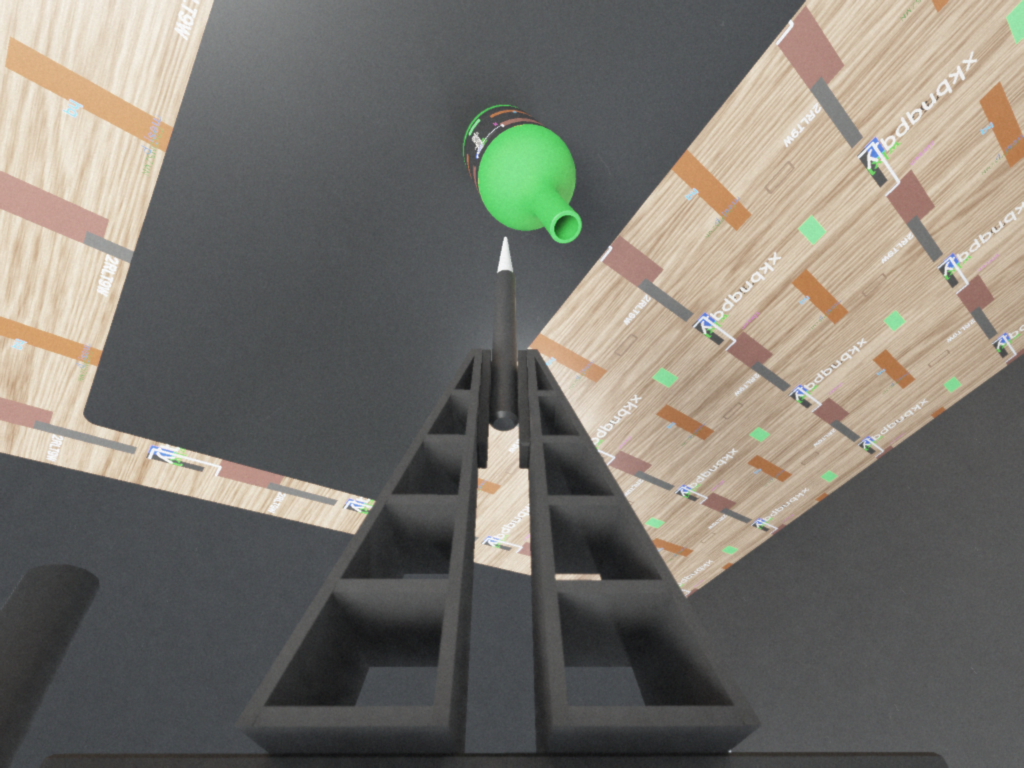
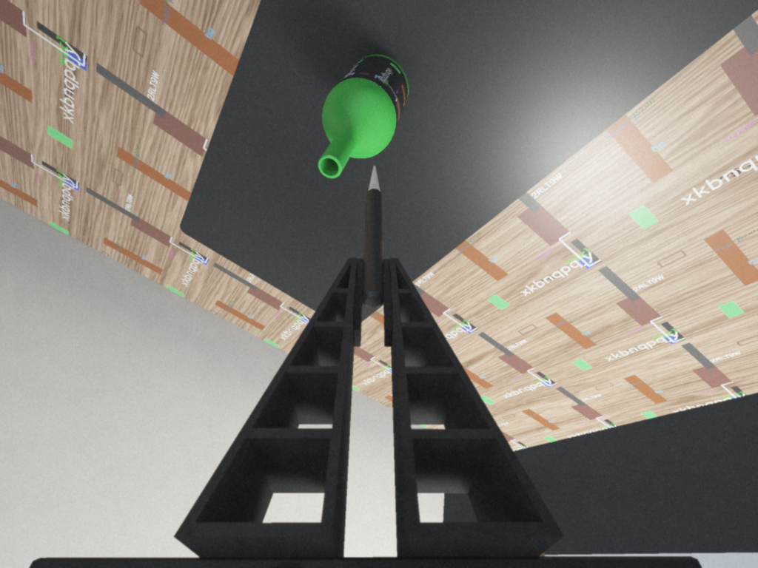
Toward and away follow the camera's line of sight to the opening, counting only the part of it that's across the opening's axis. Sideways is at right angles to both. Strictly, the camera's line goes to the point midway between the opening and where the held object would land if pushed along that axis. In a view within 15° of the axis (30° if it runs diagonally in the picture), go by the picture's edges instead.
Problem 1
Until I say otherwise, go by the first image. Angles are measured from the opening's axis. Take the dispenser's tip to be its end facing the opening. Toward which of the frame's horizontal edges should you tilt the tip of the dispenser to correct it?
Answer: Toward the bottom edge
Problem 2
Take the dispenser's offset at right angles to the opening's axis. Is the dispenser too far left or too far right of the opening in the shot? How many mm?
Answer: Left, 23 mm
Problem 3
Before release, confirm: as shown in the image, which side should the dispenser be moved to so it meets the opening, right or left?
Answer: Right
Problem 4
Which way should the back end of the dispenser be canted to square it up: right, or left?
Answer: It should be canted right.
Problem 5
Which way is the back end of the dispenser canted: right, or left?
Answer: It's canted left.
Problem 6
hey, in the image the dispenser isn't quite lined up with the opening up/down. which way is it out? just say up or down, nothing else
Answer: down
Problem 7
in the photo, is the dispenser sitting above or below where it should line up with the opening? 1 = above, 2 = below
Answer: 2
